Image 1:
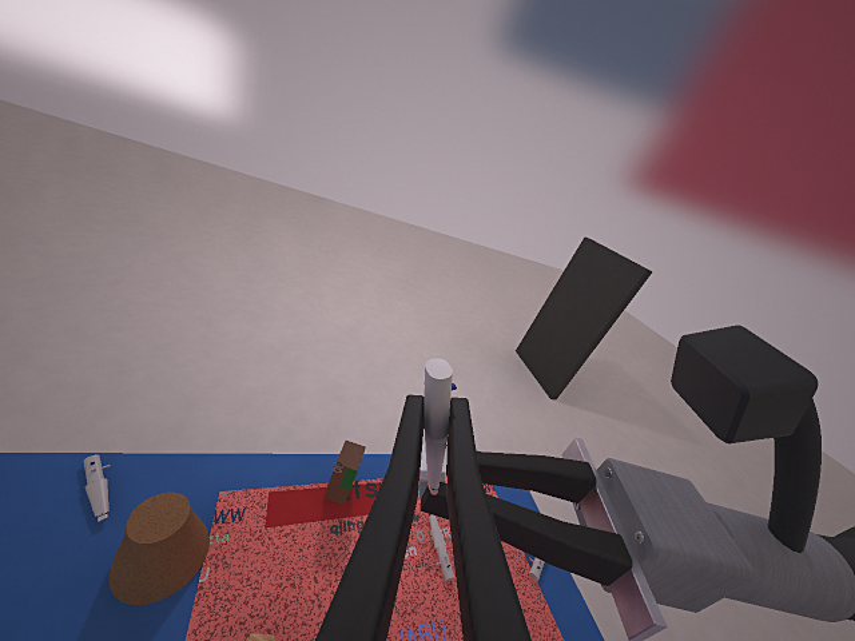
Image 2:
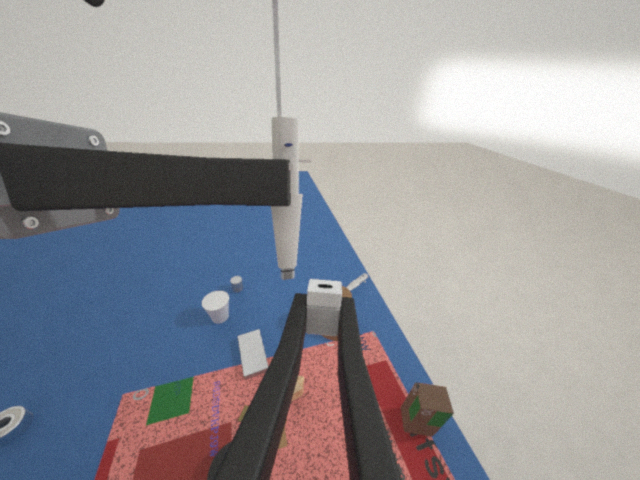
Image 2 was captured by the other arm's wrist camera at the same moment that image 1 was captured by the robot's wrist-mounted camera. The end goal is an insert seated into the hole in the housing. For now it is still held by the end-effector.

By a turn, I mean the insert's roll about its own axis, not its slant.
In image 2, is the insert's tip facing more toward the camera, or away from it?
away

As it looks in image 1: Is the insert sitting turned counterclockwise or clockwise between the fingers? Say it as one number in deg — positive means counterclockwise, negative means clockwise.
24
